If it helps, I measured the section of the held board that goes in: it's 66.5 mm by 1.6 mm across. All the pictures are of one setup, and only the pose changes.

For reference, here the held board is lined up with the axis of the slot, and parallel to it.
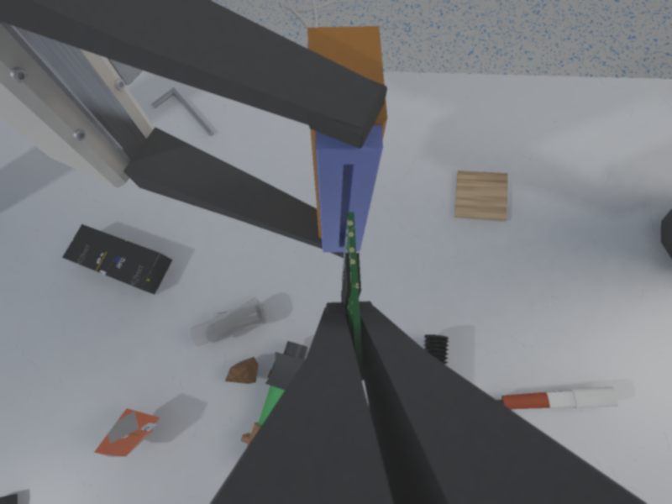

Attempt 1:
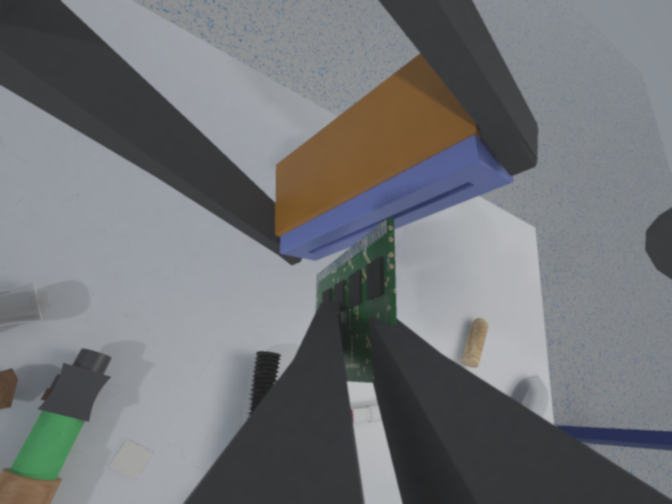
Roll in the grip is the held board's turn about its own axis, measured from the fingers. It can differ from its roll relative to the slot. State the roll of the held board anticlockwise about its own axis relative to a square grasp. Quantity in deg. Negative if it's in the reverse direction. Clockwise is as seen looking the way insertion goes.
-18
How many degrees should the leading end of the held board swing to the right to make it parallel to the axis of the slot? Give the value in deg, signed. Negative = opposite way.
-3

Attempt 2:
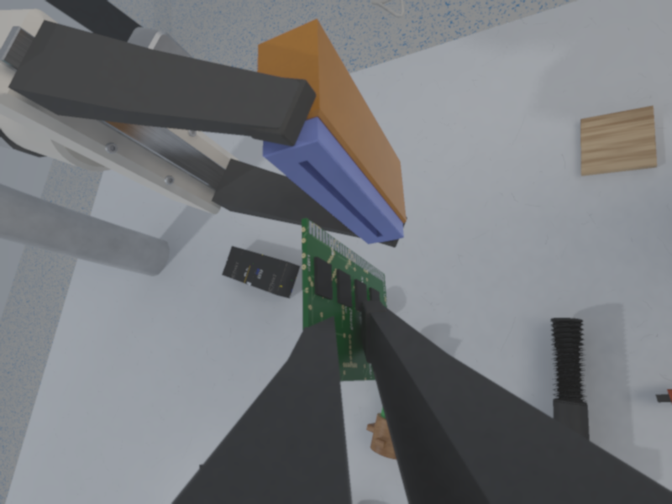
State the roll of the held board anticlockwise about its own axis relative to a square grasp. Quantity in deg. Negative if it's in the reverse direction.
25
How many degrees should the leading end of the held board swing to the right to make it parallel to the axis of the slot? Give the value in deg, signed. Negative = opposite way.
0

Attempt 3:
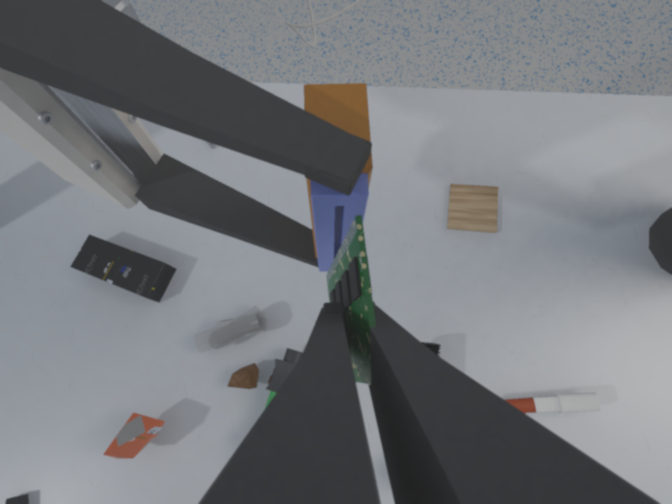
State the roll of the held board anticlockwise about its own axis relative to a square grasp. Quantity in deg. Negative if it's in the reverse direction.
-7
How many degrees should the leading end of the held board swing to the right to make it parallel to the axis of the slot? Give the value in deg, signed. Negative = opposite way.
4

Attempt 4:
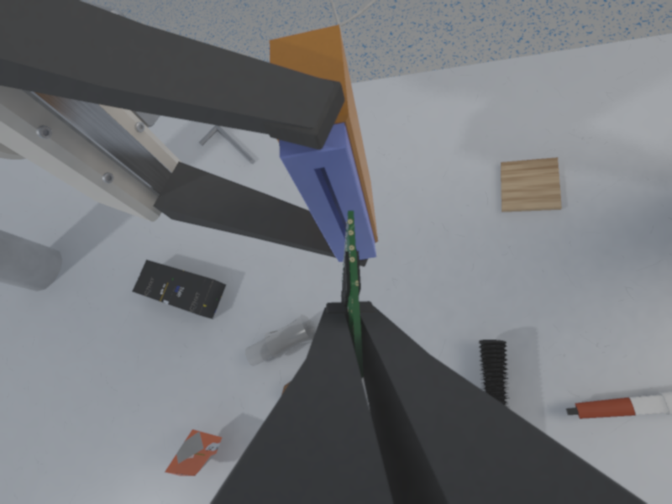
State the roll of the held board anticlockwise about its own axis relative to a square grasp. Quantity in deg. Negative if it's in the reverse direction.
0
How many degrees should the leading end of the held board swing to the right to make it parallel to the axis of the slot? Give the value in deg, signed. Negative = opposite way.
-2

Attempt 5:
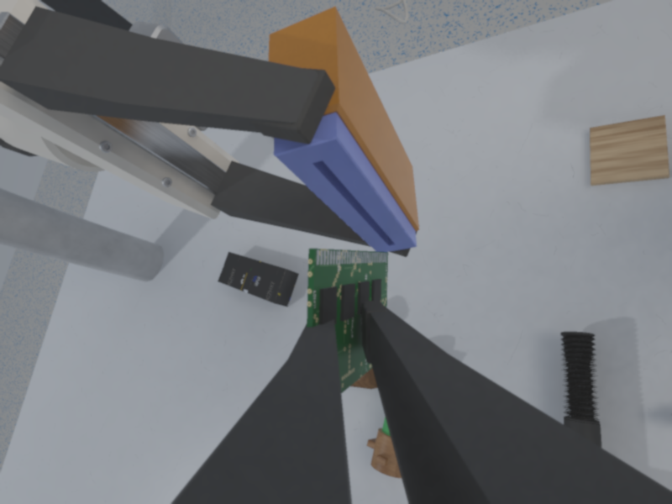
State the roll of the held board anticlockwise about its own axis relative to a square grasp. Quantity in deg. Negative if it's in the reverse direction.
24
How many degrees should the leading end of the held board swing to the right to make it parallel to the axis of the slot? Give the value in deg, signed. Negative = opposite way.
-5

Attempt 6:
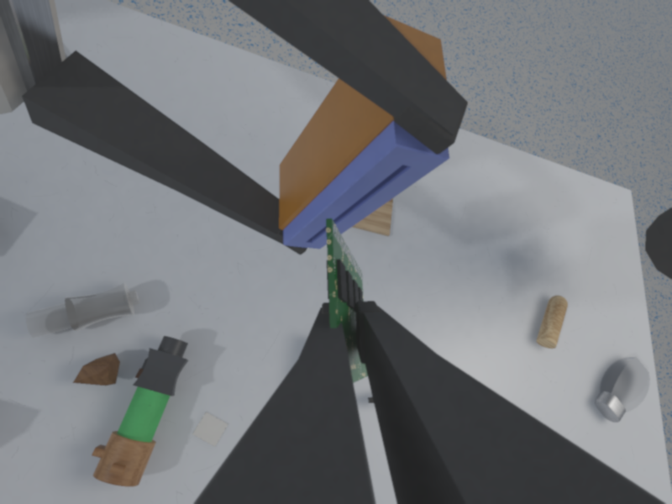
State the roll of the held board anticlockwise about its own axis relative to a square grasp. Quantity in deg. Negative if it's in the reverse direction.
11
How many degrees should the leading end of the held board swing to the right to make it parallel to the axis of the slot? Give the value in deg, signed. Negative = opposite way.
0

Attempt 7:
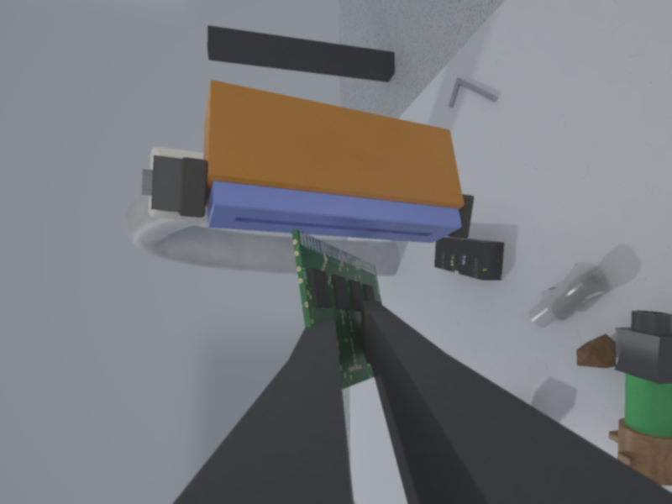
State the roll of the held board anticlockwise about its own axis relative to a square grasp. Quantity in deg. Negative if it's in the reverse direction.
24
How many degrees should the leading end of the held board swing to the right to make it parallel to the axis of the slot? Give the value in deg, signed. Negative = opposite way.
5
